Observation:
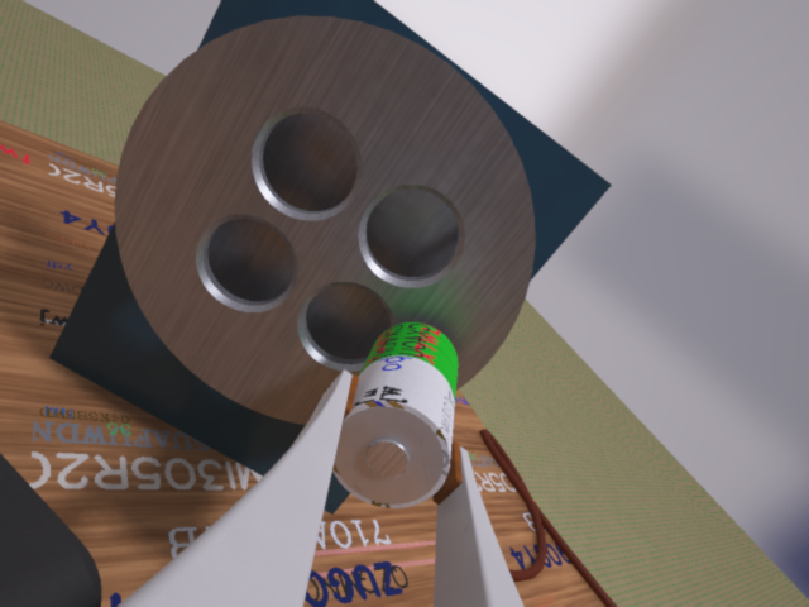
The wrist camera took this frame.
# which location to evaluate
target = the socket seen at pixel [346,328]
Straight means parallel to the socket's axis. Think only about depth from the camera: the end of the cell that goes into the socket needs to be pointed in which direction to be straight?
Toward the camera

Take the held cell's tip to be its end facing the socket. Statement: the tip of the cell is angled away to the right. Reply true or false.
true

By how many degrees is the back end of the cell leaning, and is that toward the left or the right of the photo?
6°, toward the left.

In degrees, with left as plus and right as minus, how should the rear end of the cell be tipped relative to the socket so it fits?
-6°

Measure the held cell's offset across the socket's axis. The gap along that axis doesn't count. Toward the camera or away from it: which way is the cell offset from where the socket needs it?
Away

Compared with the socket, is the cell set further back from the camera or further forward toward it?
Further back

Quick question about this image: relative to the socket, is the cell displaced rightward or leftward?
It's displaced rightward.
